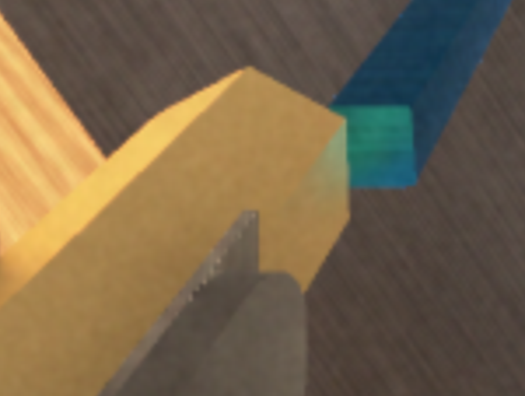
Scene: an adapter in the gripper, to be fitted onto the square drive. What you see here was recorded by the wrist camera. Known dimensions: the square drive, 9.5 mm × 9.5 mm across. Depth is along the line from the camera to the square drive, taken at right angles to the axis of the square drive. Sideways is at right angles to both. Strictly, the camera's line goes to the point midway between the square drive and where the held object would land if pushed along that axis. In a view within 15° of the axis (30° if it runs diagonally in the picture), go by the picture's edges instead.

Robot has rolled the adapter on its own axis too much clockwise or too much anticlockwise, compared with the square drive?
anticlockwise
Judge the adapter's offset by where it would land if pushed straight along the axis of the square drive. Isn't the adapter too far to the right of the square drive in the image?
No
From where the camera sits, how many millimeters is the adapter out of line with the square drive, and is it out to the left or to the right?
8.7 mm, to the left
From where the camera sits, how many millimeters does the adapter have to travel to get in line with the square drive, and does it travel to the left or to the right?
8.7 mm, to the right
